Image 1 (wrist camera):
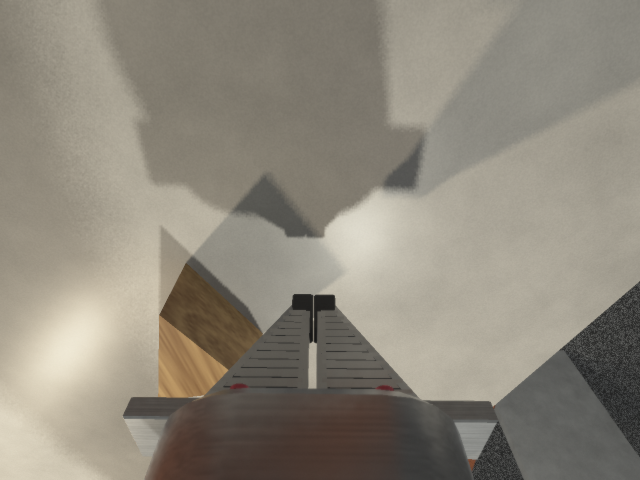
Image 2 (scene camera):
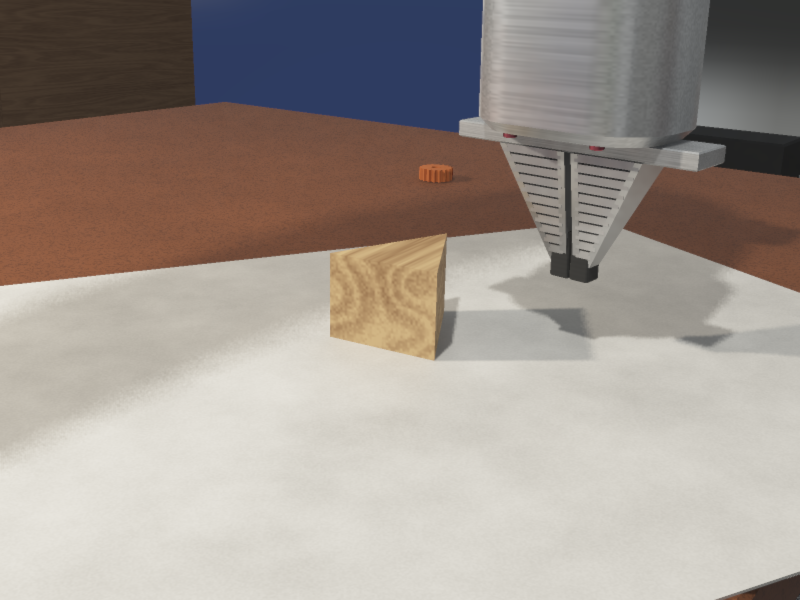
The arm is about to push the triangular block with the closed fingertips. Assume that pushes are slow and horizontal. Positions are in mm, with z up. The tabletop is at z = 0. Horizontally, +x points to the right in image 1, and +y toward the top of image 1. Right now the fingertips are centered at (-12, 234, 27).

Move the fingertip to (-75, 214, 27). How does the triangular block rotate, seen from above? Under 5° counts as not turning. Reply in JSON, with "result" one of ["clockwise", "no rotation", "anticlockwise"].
{"result": "anticlockwise"}

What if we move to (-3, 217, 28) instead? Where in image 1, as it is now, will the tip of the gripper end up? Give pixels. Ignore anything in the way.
(336, 336)

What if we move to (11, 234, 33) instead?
(376, 312)
